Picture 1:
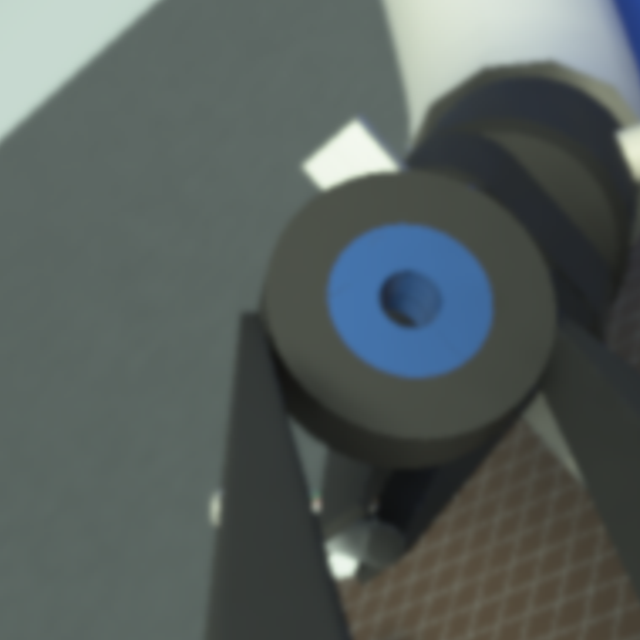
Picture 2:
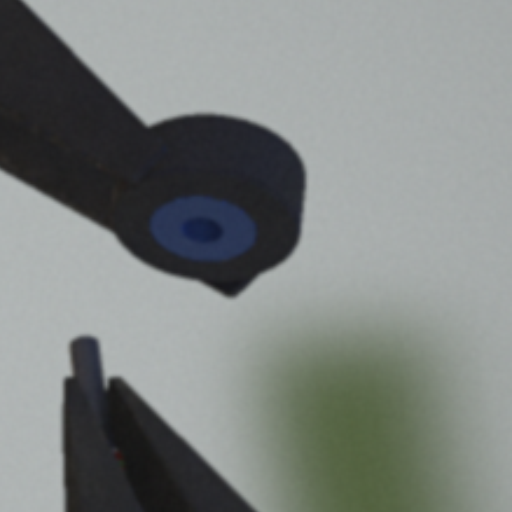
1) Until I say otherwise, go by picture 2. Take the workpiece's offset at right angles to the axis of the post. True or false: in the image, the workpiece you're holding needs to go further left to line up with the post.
True
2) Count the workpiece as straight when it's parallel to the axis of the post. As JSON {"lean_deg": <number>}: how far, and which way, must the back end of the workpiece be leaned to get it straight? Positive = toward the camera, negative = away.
{"lean_deg": -5}
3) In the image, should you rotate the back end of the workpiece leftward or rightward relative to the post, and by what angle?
Leftward, 17°
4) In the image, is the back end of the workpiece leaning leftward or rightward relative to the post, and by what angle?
Rightward, 17°
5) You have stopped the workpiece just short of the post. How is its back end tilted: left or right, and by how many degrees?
Right, 17°
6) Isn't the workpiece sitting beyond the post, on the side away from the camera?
No
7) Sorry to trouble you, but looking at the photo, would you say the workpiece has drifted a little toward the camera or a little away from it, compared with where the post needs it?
toward
